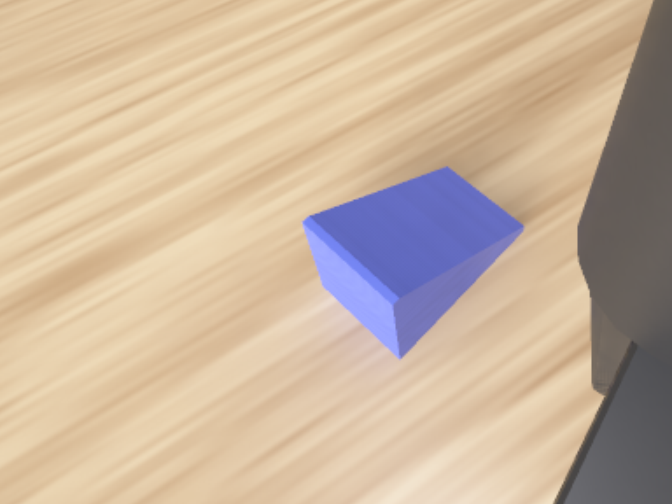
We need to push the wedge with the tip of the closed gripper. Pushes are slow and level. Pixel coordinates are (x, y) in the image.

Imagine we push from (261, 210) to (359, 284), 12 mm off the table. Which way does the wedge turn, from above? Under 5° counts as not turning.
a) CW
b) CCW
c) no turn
b
